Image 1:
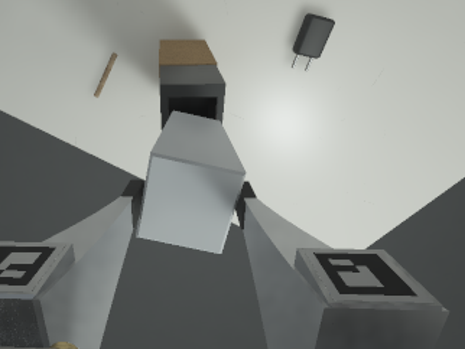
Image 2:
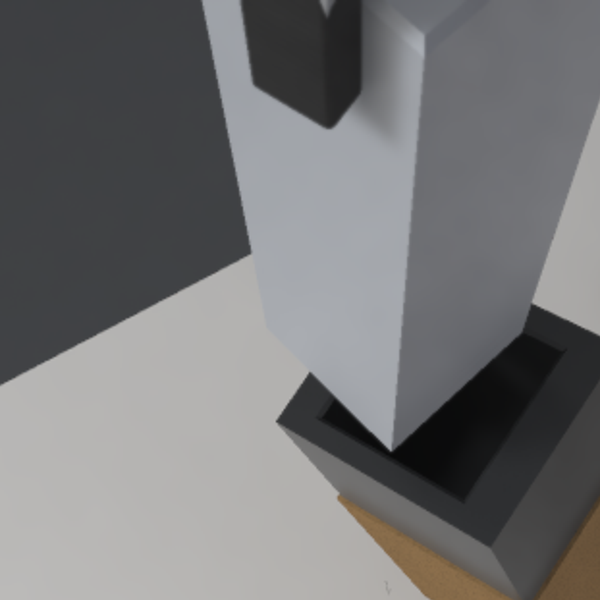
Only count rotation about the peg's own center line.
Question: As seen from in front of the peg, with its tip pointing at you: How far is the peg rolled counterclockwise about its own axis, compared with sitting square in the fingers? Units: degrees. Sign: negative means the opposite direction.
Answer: 12
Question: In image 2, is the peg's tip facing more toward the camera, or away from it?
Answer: away
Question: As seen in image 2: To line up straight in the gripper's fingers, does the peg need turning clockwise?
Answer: no
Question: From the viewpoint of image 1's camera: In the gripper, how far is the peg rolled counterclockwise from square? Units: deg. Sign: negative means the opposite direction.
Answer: -12
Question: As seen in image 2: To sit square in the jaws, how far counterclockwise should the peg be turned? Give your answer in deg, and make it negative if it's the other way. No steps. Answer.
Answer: 12
